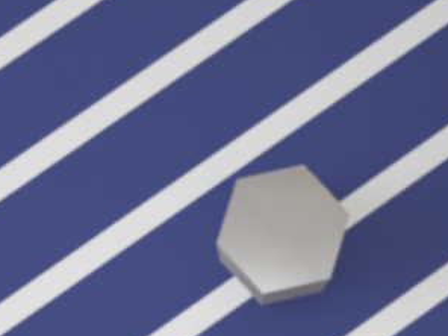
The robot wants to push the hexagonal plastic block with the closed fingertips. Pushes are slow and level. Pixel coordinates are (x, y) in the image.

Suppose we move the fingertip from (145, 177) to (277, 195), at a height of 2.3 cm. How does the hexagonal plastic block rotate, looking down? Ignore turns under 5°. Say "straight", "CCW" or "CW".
CW
